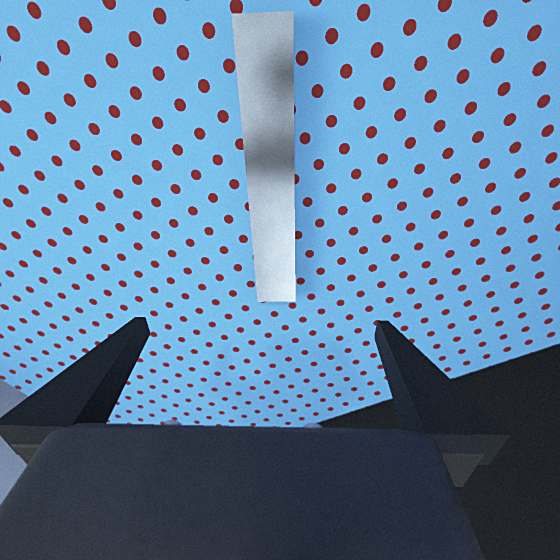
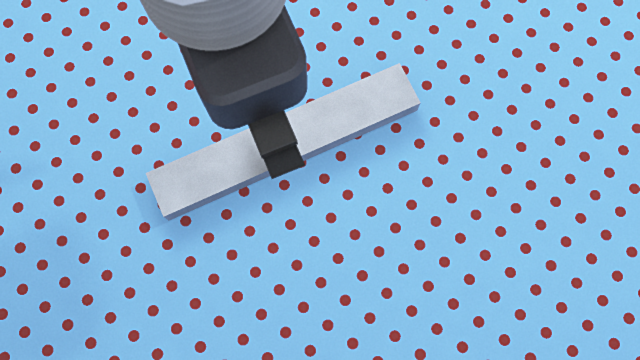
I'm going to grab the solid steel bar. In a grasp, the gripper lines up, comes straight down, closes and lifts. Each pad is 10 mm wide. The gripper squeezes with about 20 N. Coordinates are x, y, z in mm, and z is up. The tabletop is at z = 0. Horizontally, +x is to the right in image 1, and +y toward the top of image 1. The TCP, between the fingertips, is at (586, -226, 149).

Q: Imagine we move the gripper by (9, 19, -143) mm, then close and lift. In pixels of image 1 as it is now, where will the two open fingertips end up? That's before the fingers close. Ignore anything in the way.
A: (223, 185) and (347, 185)

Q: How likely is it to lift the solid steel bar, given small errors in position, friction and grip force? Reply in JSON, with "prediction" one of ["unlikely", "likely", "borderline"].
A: {"prediction": "likely"}

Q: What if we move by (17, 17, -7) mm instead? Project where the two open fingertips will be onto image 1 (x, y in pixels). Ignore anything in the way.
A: (186, 284) and (421, 286)

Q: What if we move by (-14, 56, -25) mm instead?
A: (104, 175) and (348, 176)

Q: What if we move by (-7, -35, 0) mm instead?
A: (150, 378) and (348, 382)

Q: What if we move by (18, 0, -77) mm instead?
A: (221, 244) and (374, 246)

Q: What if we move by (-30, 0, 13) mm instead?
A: (60, 345) and (306, 349)

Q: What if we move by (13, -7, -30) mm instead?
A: (198, 297) and (385, 299)

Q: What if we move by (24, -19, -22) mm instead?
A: (218, 326) and (406, 328)

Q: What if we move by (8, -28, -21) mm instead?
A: (190, 339) and (373, 342)
